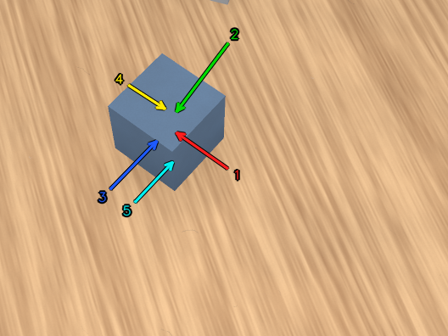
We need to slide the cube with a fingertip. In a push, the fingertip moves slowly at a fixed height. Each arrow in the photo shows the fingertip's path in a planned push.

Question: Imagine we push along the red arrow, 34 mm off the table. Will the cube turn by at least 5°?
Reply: Yes
